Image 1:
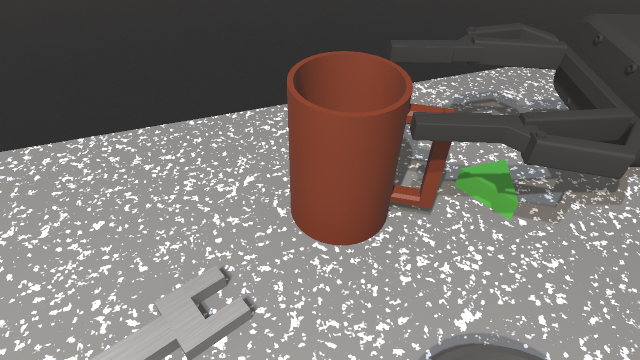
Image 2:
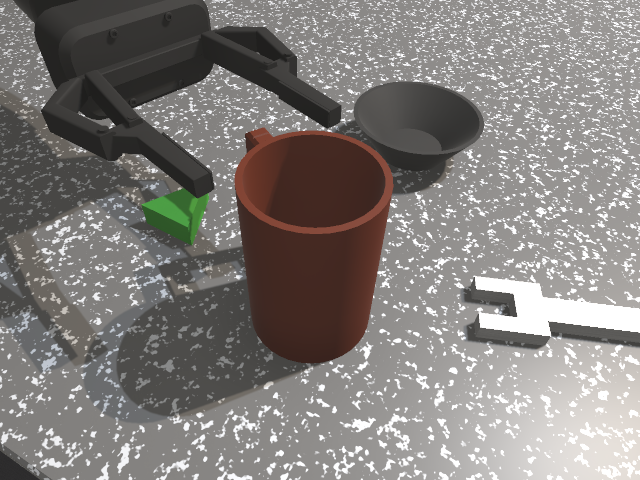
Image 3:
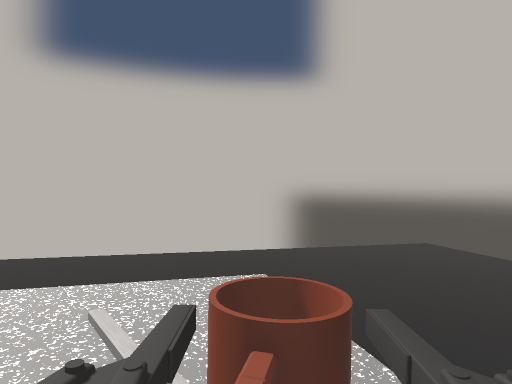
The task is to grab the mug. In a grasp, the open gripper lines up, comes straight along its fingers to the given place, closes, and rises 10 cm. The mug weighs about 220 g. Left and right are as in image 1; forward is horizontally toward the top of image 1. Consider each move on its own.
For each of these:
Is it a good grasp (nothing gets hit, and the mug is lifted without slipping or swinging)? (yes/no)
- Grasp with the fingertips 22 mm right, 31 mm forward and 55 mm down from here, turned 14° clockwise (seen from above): no
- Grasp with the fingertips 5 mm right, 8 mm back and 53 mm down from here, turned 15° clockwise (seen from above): yes
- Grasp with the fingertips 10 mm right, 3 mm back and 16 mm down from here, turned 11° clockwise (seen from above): yes
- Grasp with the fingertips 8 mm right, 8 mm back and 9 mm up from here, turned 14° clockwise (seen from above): no
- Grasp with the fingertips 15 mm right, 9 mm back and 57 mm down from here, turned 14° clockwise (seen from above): yes
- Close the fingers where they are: no
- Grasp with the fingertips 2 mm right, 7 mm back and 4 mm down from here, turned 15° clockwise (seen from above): no
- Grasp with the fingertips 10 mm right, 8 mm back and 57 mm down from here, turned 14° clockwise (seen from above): yes
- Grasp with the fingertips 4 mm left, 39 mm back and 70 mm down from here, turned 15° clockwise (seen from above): no
